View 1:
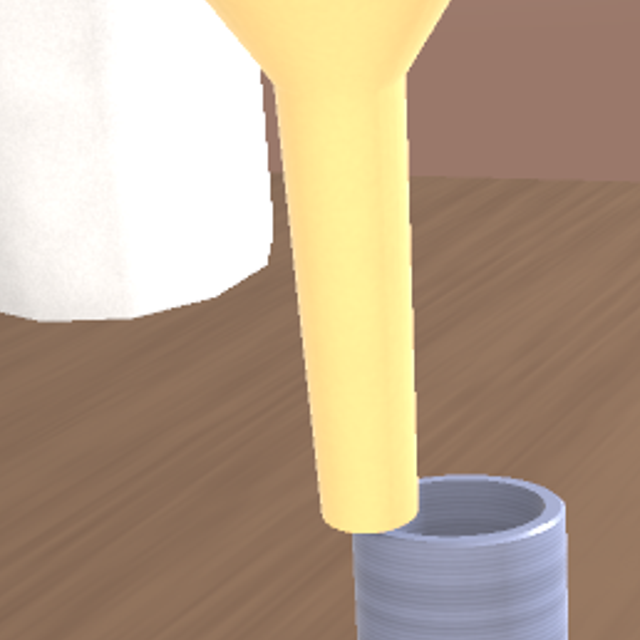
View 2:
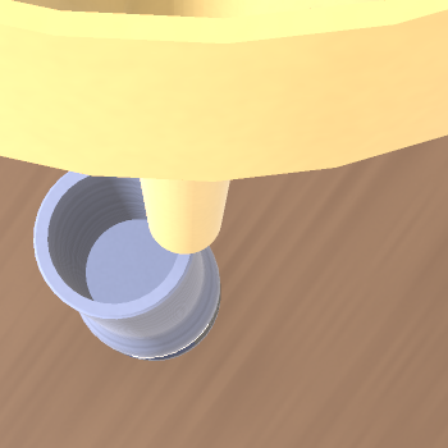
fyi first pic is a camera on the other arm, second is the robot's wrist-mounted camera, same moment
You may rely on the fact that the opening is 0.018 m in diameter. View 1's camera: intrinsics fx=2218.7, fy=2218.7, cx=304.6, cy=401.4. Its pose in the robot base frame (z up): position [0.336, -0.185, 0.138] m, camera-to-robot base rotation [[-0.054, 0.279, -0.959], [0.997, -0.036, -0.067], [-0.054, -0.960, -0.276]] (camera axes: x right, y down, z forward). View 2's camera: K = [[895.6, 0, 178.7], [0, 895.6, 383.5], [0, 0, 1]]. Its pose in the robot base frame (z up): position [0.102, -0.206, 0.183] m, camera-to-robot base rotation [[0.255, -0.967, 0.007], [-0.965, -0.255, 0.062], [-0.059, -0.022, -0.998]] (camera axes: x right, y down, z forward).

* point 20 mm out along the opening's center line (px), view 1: (450, 318)
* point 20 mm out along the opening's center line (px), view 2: (90, 204)
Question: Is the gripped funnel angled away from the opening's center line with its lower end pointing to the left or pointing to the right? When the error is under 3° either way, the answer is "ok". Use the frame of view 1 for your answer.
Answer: ok
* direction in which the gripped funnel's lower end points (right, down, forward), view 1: [0.07, 0.90, 0.43]
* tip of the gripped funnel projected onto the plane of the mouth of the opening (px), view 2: (185, 221)
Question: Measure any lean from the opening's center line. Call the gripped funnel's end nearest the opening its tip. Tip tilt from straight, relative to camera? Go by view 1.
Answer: 9° away from the camera.
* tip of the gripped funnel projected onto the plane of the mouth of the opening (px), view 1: (370, 524)
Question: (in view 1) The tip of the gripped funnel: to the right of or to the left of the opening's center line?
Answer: left
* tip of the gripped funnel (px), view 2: (184, 218)
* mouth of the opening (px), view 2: (113, 237)
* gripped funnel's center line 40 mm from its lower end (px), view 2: (185, 57)
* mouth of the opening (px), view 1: (457, 507)
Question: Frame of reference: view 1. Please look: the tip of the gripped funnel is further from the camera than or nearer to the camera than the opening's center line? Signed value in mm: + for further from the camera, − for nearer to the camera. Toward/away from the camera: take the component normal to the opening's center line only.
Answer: -4.3
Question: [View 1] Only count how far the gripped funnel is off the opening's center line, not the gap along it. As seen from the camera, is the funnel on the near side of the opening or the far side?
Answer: near
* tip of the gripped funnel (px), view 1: (370, 510)
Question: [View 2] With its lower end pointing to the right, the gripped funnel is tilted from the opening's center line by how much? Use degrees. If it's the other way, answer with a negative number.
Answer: -3
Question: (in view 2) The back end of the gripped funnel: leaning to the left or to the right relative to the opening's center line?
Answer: right
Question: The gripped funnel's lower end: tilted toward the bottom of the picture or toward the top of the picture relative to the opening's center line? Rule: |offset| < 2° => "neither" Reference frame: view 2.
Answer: down
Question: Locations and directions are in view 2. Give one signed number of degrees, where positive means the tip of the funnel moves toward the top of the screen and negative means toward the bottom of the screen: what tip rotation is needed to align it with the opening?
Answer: 9
